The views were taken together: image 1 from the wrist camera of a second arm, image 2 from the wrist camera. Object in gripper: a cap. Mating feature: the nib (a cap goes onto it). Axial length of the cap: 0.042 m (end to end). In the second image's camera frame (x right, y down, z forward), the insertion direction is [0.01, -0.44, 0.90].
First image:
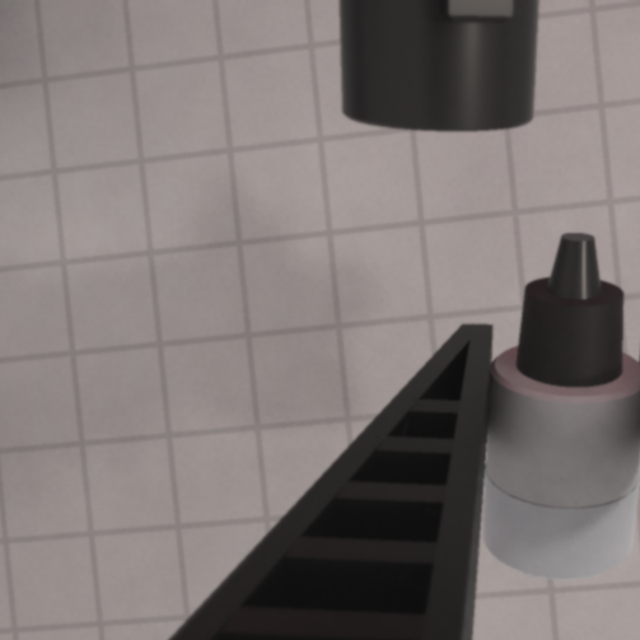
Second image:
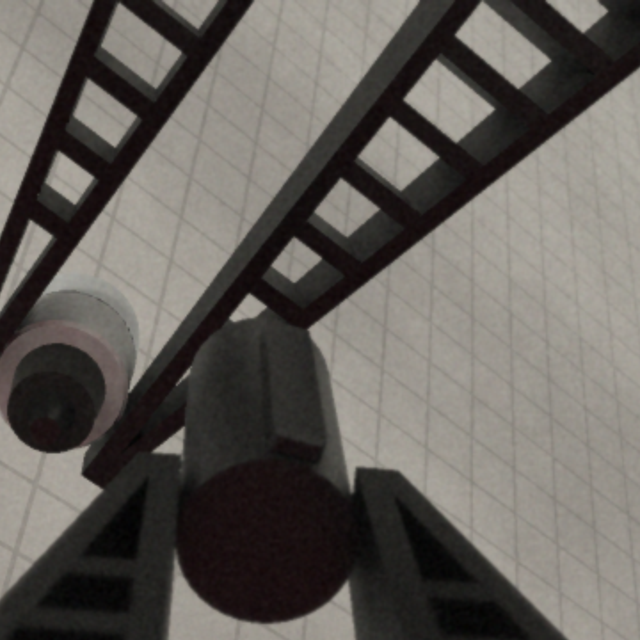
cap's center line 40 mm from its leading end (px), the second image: (266, 532)
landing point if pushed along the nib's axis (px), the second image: (256, 339)
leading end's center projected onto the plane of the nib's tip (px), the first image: (436, 302)
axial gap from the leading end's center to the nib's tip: 17.2 mm
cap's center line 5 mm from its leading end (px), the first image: (439, 57)
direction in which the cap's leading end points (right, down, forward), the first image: [-0.04, 0.92, 0.39]
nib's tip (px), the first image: (577, 236)
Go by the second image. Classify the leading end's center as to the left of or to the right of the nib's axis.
right
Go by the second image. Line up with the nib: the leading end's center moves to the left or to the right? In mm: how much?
left, 25.7 mm
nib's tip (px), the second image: (45, 431)
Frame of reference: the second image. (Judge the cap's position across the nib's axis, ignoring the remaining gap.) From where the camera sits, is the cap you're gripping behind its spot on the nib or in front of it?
In front
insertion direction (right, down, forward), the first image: [-0.04, 0.92, 0.39]
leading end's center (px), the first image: (438, 117)
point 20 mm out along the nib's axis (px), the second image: (25, 492)
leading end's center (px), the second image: (258, 384)
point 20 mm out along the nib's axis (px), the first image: (589, 62)
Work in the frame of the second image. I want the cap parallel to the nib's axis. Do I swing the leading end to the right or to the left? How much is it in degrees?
0°
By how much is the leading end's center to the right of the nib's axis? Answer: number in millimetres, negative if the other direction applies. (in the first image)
-14.7
